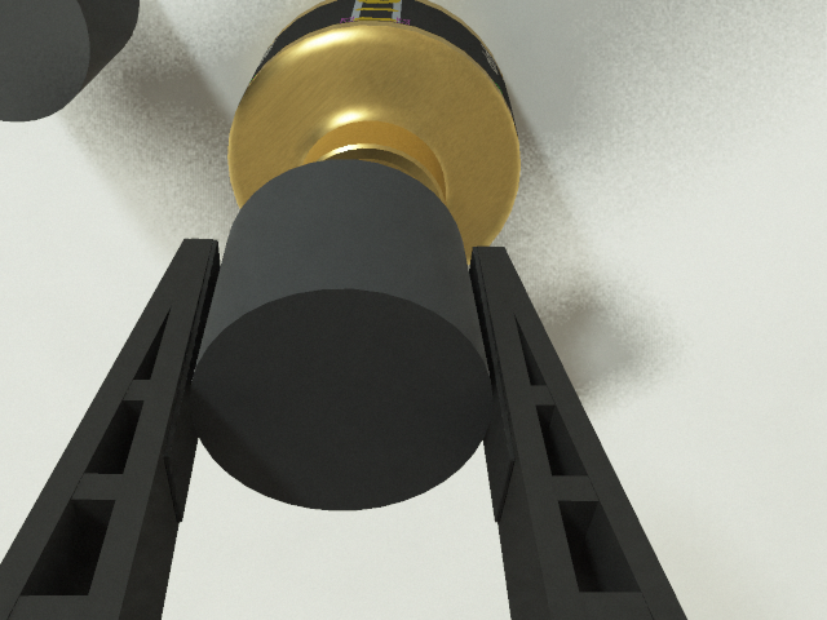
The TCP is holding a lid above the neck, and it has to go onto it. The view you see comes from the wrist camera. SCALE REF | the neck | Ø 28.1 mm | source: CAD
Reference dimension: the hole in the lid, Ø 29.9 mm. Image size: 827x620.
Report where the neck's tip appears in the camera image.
(368, 217)
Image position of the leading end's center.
(346, 266)
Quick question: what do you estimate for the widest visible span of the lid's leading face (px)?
238
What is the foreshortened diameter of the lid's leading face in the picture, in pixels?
198
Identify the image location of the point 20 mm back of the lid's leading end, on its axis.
(344, 354)
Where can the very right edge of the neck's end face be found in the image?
(442, 227)
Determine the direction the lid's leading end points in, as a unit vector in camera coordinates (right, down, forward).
[-0.05, -0.59, 0.81]
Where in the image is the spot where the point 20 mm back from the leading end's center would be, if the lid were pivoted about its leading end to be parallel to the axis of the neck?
(333, 352)
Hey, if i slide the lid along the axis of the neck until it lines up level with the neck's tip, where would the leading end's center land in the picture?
(360, 175)
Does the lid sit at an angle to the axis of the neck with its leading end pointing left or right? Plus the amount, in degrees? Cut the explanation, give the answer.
4.0° left
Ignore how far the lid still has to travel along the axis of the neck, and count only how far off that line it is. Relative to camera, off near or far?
Near
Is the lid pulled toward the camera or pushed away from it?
pulled
